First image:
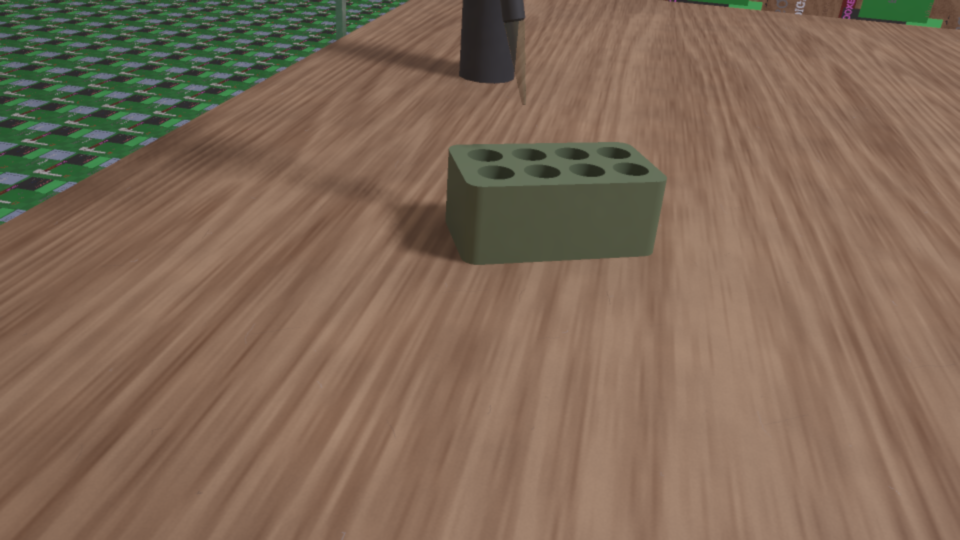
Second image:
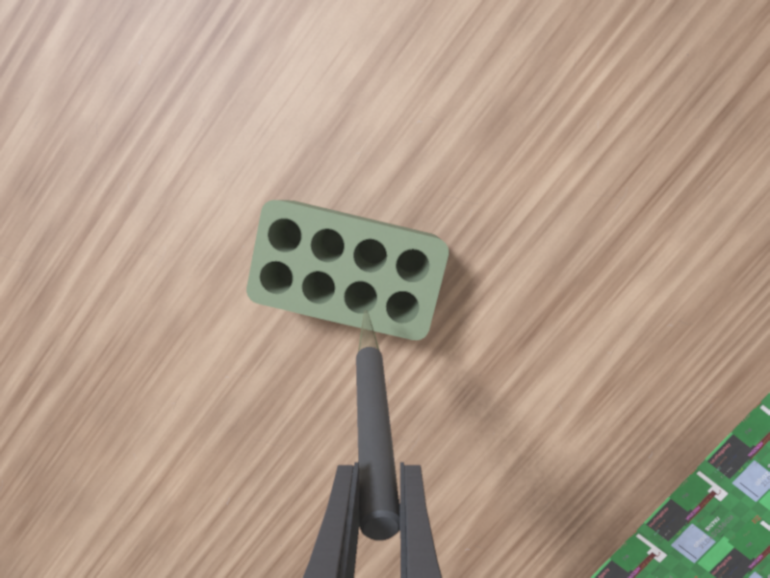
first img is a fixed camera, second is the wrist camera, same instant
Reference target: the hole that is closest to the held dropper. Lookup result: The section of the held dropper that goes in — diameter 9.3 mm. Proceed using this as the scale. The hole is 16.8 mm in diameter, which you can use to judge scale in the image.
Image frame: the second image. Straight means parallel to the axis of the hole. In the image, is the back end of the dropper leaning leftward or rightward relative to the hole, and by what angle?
Rightward, 5°

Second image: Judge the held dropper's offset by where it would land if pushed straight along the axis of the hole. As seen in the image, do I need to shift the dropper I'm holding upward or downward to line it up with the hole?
upward

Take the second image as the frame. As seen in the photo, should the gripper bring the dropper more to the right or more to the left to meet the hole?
It should bring it more to the left.

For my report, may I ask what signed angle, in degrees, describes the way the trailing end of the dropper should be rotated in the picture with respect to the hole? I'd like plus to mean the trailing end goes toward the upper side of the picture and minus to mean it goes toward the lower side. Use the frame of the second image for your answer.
+15°
